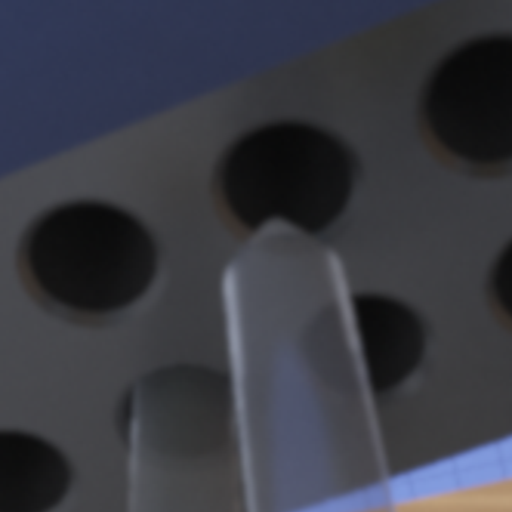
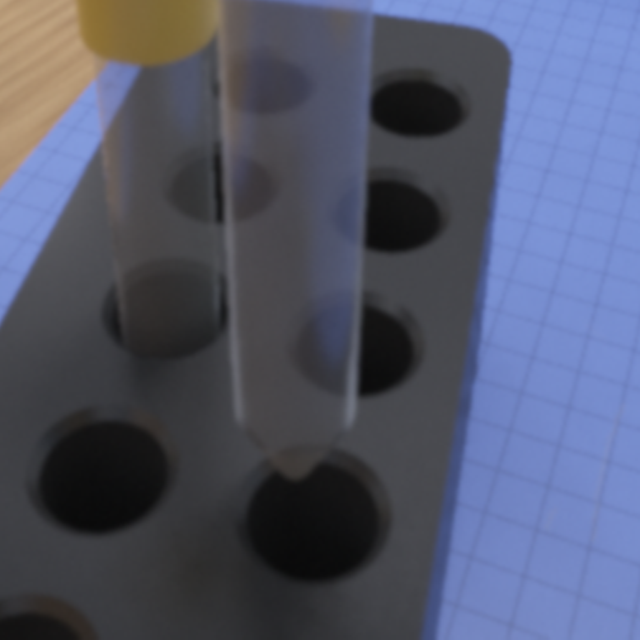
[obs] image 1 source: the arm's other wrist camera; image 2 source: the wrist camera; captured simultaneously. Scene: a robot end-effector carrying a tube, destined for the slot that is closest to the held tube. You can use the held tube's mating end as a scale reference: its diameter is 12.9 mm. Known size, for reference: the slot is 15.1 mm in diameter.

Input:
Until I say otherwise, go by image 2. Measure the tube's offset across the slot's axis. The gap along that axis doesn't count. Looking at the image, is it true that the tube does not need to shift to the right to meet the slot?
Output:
No
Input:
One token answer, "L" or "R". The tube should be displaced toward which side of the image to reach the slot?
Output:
R
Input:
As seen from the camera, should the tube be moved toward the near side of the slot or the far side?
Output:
near
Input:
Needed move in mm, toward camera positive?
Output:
3.4 mm
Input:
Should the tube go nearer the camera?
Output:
Yes
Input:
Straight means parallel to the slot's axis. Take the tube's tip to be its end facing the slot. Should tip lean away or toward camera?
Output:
toward
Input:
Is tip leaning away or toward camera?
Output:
away
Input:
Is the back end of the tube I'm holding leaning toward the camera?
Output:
Yes.
